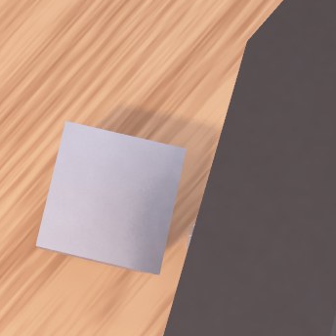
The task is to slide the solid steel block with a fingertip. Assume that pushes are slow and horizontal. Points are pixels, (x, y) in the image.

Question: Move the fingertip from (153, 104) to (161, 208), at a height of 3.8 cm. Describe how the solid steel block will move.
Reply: It slides, and turns clockwise by about 40° (seen from above).
